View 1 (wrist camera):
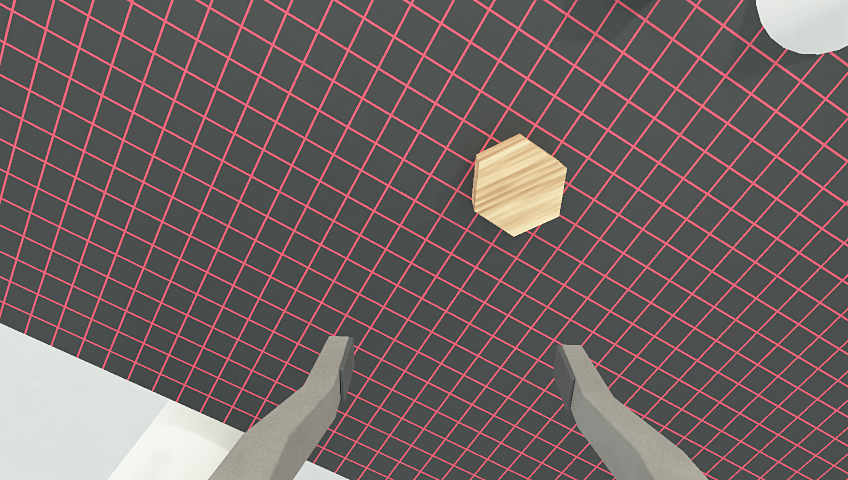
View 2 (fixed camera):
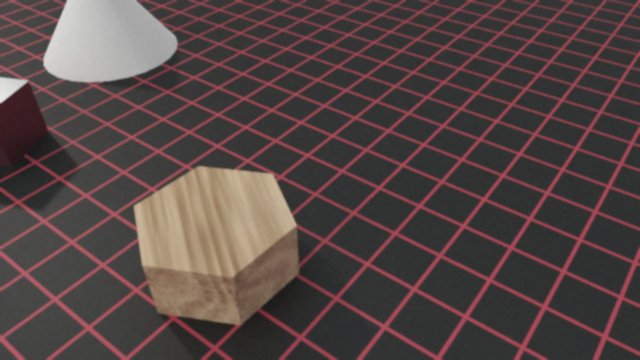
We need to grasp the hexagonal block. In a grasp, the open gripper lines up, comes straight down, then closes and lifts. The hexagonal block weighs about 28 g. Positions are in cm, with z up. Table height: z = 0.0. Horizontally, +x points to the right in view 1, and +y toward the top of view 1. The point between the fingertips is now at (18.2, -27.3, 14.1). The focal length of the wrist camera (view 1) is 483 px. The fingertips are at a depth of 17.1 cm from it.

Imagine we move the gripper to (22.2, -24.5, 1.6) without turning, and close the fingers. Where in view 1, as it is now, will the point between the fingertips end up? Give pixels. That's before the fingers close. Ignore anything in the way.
(517, 188)

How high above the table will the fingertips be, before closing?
1.6 cm

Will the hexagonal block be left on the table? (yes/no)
no

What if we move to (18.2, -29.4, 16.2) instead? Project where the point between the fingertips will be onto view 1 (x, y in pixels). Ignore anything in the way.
(454, 445)

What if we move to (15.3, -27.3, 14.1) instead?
(370, 354)

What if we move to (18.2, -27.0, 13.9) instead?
(454, 344)

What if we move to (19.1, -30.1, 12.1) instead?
(471, 383)
